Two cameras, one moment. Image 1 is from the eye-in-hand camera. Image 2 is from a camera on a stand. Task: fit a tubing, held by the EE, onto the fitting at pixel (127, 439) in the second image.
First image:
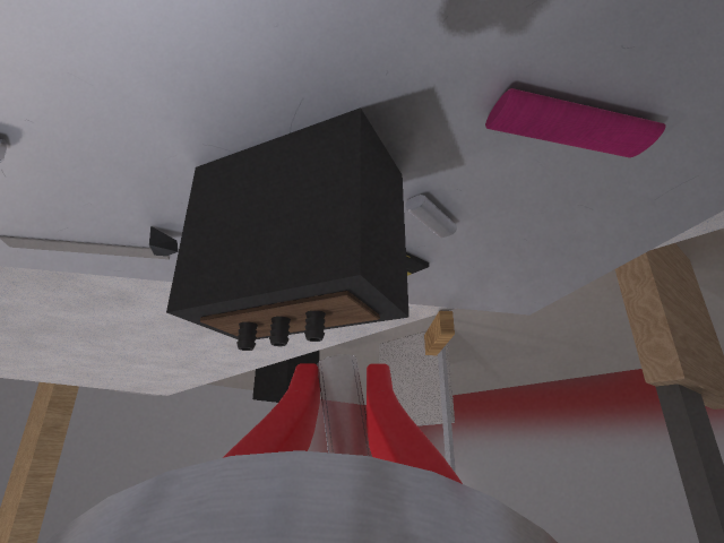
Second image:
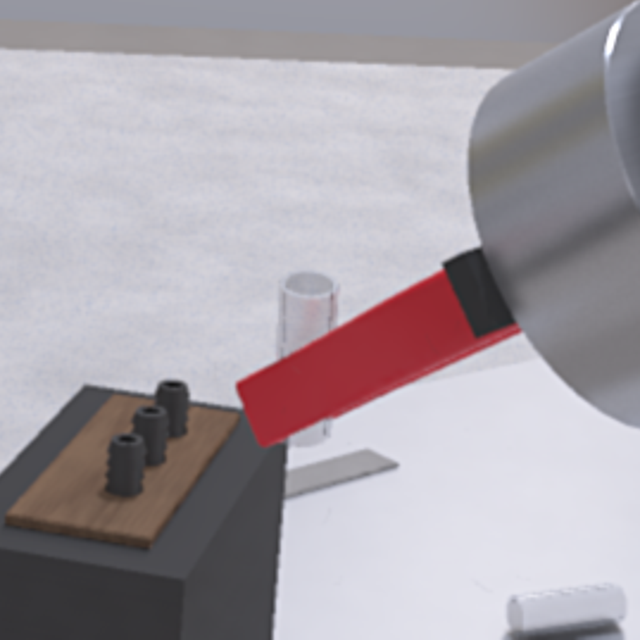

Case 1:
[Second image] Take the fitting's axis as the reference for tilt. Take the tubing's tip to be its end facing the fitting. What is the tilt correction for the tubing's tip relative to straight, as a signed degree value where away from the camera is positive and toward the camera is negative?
-11°

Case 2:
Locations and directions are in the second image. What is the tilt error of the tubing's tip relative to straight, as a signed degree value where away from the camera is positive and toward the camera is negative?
+11°

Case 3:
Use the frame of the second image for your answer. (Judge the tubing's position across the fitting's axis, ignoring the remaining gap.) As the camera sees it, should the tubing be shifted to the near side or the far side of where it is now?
the far side

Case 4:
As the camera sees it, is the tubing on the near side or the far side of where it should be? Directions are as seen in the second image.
the near side

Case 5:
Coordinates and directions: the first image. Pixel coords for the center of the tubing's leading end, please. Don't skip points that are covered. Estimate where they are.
(336, 361)

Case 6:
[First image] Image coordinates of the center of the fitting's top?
(314, 339)

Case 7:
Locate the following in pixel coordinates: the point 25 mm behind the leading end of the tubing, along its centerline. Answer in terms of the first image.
(348, 439)

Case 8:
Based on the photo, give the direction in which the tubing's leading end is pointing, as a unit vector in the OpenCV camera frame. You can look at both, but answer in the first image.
[-0.17, -0.85, 0.49]

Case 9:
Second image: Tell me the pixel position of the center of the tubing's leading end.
(302, 432)

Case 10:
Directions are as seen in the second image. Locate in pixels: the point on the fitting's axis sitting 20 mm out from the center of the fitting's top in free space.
(131, 365)

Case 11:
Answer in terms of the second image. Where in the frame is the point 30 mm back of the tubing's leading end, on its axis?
(307, 318)

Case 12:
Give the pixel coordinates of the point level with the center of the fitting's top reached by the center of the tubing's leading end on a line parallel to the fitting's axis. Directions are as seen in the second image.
(293, 537)

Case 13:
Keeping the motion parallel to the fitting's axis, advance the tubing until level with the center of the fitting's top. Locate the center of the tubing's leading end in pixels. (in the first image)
(338, 288)

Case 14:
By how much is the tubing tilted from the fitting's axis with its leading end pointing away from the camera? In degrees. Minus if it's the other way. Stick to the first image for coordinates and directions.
6

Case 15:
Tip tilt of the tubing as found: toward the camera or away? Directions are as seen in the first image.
As found, the tip is tilted 6° away from the camera.

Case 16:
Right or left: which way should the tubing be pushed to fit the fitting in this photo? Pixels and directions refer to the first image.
It should be pushed to the left.

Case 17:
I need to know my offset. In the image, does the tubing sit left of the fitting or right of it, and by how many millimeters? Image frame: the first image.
Right of it, 9.2 mm
